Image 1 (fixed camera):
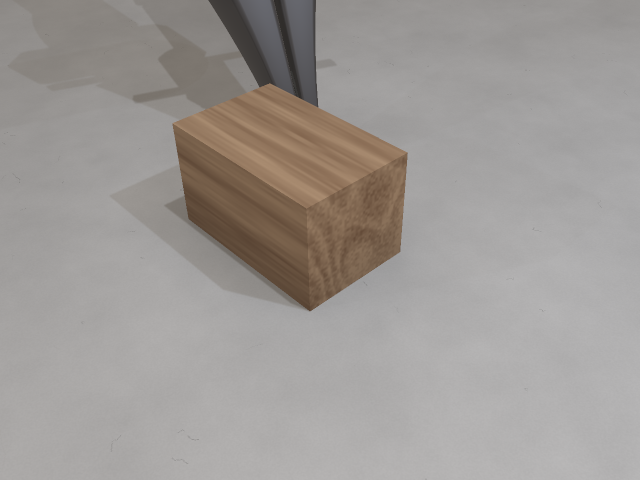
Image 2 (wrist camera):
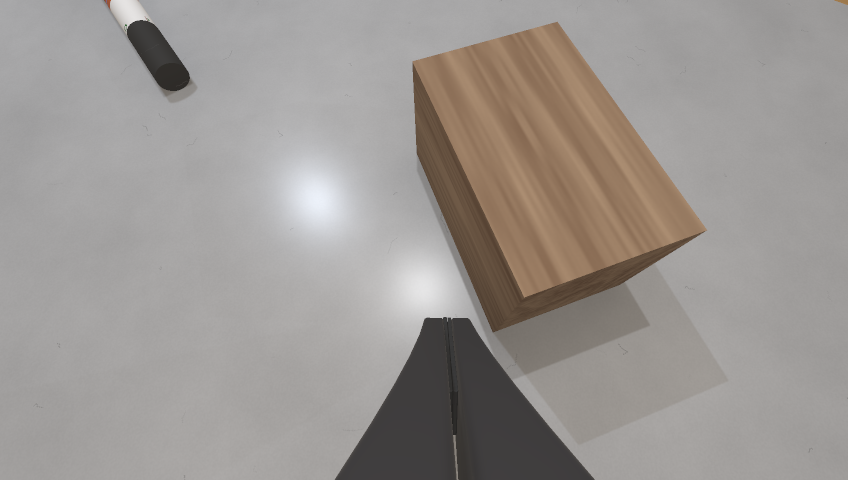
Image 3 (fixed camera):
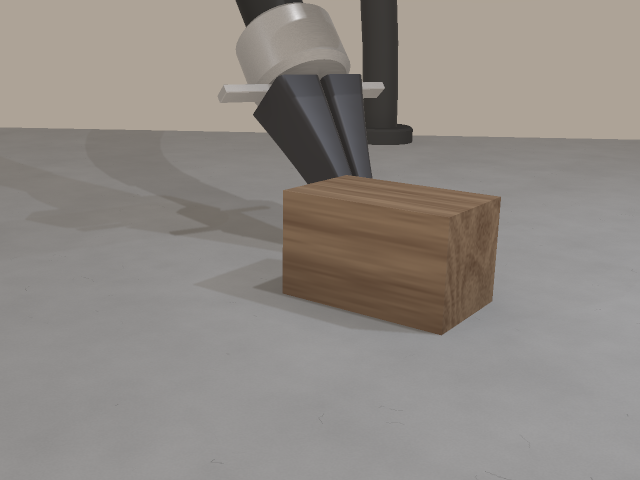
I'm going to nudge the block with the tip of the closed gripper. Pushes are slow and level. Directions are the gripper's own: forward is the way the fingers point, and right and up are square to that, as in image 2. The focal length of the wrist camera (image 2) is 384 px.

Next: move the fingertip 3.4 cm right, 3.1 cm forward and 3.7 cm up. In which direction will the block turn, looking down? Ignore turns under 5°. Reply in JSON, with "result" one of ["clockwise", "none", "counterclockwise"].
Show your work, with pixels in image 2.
The push goes from (446, 334) to (525, 220).
In image 2, it goes mostly up.
The center of mass is at (524, 181). Projected to the push's height, it's at (516, 200).
The push's line passes right of the center of mass.
Pushing up, right of the center of mass, turns it counterclockwise.
Answer: {"result": "counterclockwise"}

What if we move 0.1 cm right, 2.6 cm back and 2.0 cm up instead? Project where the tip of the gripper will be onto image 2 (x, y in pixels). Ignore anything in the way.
(453, 321)

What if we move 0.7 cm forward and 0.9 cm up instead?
(446, 303)
